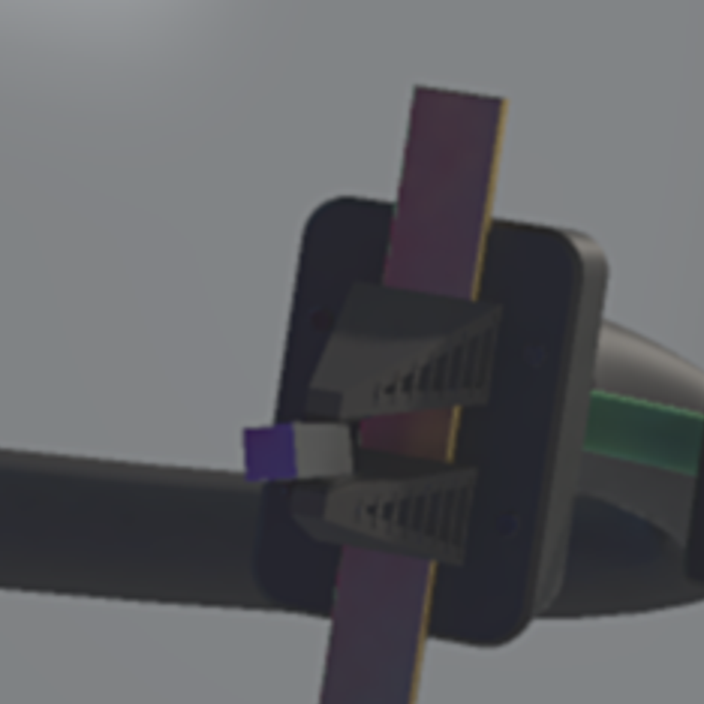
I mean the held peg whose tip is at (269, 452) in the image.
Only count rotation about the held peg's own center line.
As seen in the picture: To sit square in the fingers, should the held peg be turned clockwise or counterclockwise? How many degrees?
15° clockwise
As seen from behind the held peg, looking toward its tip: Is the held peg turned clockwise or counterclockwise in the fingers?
clockwise
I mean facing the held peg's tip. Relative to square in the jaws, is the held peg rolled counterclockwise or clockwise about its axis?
counterclockwise
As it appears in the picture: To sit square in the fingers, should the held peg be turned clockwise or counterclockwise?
clockwise
